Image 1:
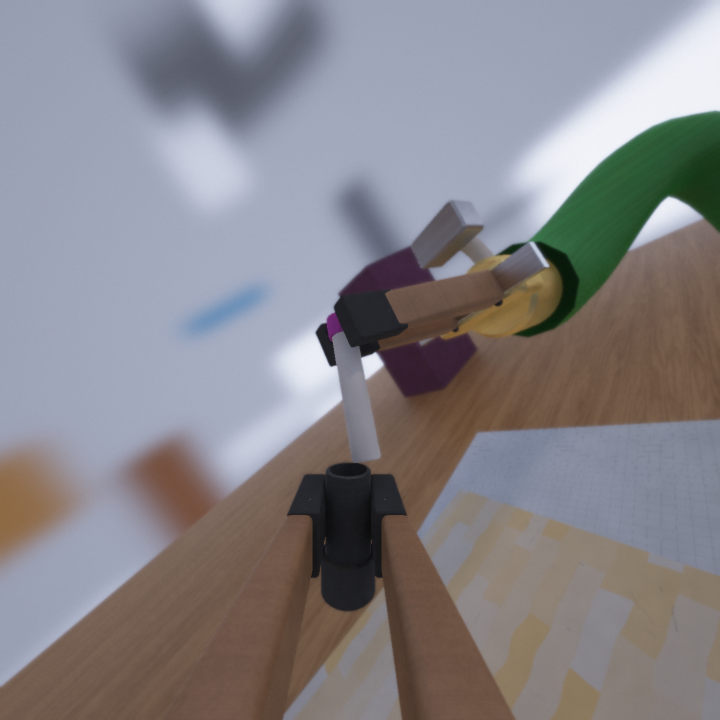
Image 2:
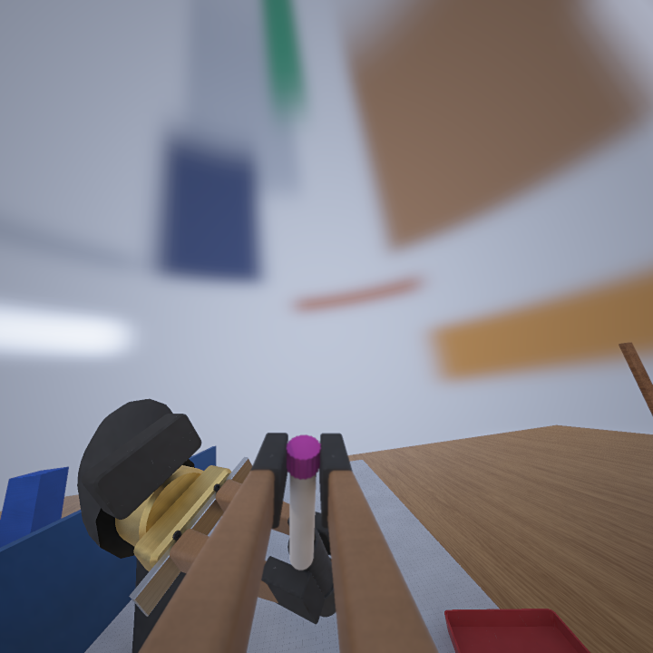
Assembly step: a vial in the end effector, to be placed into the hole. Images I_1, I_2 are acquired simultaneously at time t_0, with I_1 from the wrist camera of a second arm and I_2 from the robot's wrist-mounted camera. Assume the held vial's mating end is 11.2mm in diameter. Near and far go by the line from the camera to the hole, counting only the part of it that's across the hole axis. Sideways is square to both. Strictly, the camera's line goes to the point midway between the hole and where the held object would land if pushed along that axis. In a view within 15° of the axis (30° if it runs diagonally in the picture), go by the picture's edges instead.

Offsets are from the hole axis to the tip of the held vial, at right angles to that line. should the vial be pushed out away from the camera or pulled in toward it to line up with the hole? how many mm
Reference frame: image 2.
pushed out away from the camera, 7.3 mm
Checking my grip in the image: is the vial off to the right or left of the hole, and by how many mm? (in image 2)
Left, 3.8 mm
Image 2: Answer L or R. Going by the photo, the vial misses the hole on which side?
L
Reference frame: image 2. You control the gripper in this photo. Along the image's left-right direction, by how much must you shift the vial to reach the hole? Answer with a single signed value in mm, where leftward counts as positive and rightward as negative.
-3.8 mm
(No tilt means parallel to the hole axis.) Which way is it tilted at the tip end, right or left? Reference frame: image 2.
left
